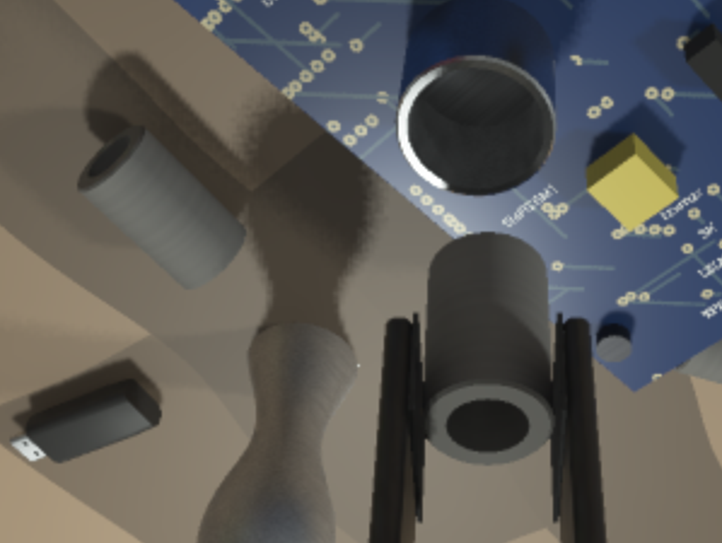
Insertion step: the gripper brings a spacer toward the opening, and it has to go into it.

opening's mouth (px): [475, 130]
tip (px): [487, 277]
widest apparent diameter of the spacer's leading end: 119 px
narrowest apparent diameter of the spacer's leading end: 88 px
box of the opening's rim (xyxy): [406, 68, 544, 188]
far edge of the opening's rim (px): [472, 188]
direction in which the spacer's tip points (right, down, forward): [0.00, -0.76, 0.65]
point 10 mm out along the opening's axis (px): [472, 173]
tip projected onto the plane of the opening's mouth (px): [489, 234]
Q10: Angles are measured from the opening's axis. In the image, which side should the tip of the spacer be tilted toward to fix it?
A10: Right
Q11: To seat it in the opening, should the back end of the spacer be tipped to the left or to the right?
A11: left
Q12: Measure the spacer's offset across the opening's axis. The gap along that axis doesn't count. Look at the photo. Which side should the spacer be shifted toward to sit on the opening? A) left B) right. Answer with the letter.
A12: A
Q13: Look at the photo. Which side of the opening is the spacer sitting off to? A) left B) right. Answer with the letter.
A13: B
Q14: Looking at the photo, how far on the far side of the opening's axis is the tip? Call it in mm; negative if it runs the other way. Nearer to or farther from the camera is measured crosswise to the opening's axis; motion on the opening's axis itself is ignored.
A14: 16.9
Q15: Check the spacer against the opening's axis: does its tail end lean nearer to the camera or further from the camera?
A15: further
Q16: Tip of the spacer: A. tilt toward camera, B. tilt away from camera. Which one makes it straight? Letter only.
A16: B
